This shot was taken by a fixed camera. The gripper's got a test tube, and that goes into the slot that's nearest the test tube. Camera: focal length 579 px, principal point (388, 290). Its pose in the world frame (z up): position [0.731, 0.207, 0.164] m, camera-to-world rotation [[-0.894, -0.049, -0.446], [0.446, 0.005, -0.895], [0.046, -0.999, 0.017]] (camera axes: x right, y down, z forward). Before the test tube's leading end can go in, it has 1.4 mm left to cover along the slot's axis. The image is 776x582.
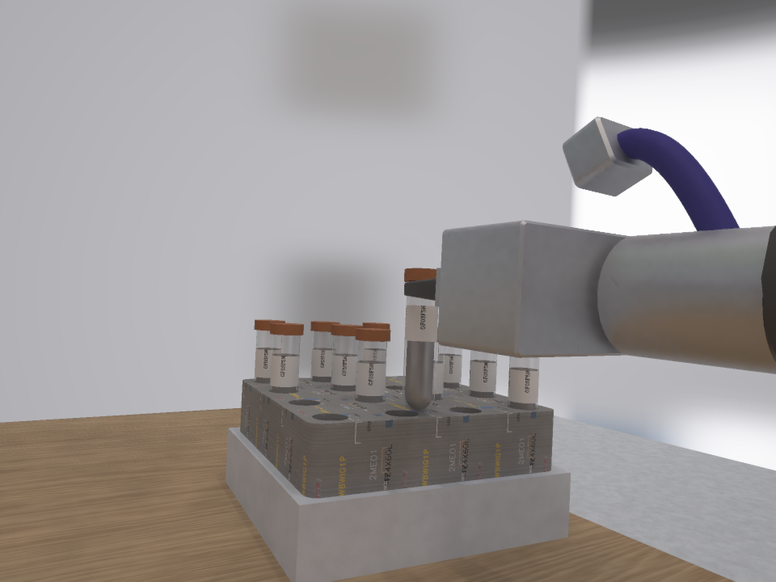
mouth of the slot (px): (401, 413)
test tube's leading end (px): (417, 411)
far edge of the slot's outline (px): (402, 410)
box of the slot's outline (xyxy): [385, 410, 418, 416]
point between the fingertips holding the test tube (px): (420, 289)
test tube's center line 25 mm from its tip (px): (419, 373)
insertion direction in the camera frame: [-0.05, 1.00, -0.02]
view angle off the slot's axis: 79.1°
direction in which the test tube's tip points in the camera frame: [-0.04, 1.00, -0.06]
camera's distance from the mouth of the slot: 39.2 cm
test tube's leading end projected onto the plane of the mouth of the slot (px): (417, 413)
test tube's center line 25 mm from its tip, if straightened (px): (419, 373)

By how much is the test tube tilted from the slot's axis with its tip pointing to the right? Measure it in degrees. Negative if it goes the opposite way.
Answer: 0.2

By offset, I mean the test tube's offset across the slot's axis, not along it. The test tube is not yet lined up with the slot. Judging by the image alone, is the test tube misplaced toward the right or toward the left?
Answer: Toward the right

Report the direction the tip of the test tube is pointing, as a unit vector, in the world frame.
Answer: [0.02, 0.04, -1.00]

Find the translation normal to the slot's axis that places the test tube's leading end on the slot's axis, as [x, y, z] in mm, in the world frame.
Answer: [10.6, -2.6, 0.0]

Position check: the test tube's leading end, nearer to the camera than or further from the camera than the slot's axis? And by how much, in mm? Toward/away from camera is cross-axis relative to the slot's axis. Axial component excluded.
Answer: Hard to tell from this view: probably between 4 mm nearer and 11 mm further. I'd look again from closer, or from another side.

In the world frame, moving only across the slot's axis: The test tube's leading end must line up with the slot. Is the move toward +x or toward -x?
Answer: +x

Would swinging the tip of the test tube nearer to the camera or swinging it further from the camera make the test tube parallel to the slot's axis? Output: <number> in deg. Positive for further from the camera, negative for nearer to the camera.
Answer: 2.5

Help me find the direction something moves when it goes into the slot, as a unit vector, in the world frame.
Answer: [0.00, 0.00, -1.00]

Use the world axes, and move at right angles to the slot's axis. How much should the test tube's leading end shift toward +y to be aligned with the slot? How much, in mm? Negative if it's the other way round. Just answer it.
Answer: -3
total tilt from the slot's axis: 2.5°
